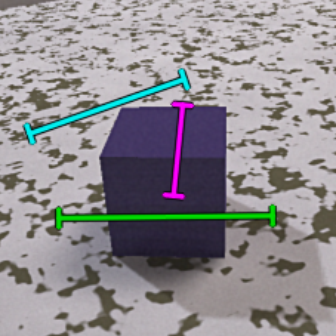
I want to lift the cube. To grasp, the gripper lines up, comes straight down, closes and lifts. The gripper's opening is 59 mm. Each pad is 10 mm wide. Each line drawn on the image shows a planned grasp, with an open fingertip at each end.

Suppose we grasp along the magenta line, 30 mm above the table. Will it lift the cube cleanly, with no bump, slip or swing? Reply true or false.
true
